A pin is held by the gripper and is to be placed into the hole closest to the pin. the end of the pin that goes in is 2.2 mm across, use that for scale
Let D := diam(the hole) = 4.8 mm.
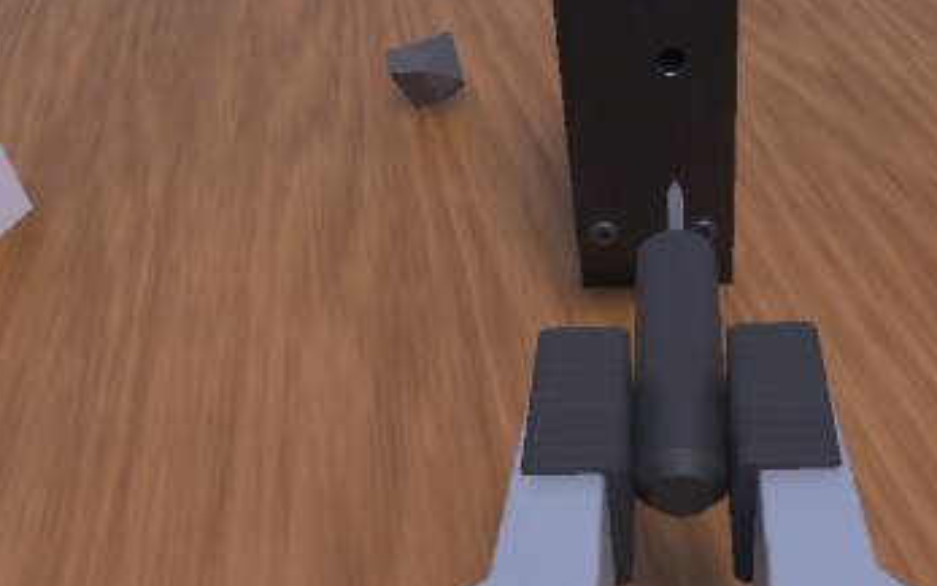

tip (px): [674, 181]
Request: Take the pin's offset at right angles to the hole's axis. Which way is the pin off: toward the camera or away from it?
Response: Away from the camera, 6 mm.
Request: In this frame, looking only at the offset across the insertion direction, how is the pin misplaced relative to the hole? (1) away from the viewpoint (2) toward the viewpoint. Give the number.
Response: 1
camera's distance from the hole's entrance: 17.8 cm
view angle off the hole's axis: 27°
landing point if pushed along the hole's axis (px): [672, 91]
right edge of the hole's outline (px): [685, 61]
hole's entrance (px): [671, 61]
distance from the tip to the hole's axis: 6 mm
